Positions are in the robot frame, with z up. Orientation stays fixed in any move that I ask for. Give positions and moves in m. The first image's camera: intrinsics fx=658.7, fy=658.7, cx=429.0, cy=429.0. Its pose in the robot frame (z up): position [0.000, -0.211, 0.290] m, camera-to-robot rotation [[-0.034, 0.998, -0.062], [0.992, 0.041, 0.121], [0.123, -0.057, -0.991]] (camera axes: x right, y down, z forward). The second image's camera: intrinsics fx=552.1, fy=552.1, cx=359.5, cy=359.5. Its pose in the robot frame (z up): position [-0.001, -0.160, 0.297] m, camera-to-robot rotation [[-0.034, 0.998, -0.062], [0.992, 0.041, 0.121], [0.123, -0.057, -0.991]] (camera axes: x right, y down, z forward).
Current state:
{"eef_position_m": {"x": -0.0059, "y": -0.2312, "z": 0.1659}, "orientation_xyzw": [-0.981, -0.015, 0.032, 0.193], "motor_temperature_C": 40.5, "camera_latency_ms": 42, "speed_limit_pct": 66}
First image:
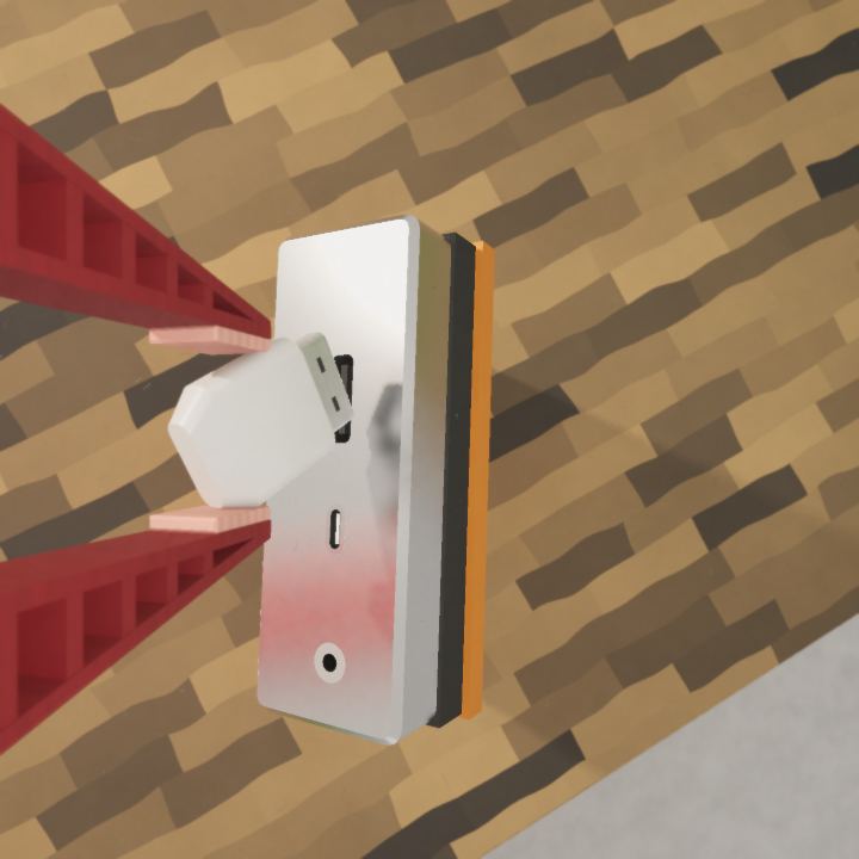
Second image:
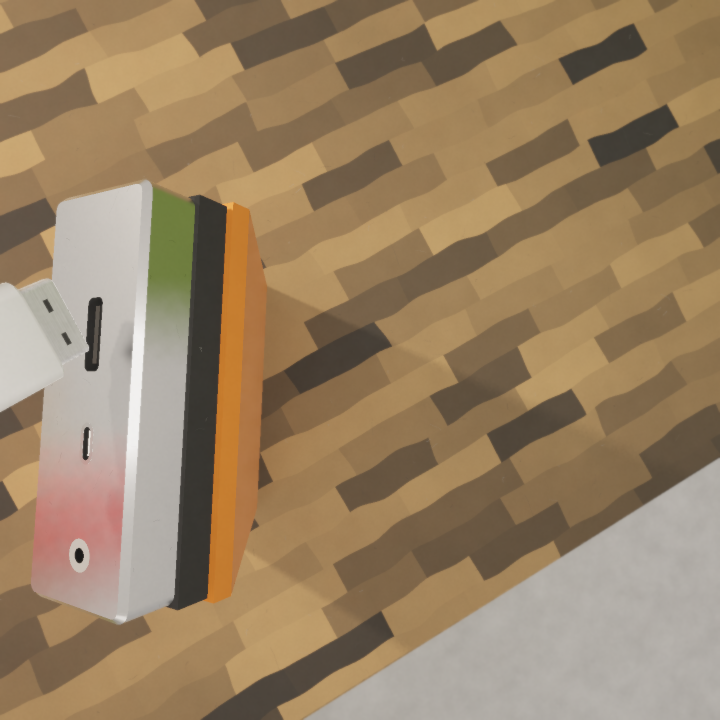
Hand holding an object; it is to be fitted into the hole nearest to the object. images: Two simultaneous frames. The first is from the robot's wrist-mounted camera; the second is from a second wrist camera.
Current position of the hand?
{"x": -0.0059, "y": -0.2312, "z": 0.1659}
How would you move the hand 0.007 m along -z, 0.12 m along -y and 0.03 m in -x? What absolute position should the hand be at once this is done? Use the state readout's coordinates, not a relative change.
{"x": -0.0359, "y": -0.3512, "z": 0.1589}
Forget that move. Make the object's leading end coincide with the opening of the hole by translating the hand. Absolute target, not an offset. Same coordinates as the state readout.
{"x": -0.0028, "y": -0.2292, "z": 0.1528}
